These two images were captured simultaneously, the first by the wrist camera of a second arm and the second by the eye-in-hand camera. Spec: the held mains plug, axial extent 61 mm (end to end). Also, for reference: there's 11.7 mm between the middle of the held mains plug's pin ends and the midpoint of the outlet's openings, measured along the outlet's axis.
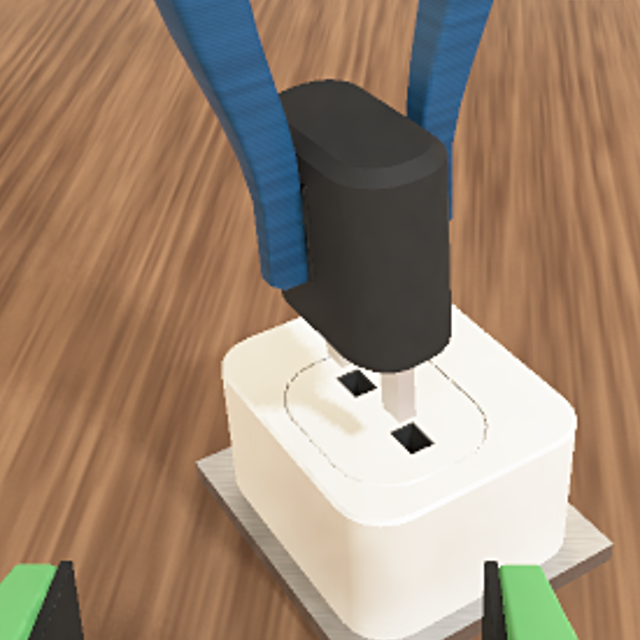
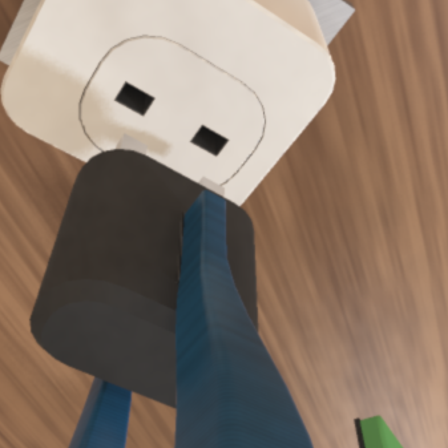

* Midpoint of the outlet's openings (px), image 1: (383, 409)
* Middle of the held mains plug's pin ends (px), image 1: (370, 385)
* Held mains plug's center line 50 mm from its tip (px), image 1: (353, 176)
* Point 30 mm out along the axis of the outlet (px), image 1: (380, 298)
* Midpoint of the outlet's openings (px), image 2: (173, 120)
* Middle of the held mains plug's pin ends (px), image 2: (171, 165)
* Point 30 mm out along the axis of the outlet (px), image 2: (168, 187)
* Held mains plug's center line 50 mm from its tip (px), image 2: (152, 314)
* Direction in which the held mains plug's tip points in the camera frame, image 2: [0.01, -0.63, 0.77]
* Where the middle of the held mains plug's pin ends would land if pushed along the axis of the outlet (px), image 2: (173, 141)
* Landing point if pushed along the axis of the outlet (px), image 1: (371, 426)

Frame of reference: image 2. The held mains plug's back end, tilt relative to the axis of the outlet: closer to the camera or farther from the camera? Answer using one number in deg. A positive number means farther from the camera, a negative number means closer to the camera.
1

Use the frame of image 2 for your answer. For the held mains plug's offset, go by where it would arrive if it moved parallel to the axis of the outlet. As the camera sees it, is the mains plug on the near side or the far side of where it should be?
the far side

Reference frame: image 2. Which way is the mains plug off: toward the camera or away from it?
Away from the camera, 6 mm.

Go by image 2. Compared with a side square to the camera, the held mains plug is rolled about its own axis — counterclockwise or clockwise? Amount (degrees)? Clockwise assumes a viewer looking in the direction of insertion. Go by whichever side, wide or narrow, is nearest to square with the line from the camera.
Clockwise, 24°

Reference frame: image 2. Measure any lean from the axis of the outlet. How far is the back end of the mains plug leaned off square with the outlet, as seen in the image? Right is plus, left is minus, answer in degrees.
-2°

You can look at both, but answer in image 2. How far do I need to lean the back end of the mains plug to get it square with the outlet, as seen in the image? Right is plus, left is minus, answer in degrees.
2°

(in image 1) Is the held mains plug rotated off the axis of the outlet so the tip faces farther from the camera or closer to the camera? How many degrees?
0°
